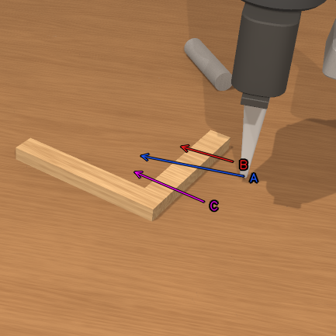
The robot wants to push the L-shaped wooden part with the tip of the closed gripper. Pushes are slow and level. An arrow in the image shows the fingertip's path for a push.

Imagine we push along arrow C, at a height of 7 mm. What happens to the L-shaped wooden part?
It slides along with almost no turn.

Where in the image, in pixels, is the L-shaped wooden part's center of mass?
[134, 172]

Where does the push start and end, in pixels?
From [203, 201] to [135, 172]
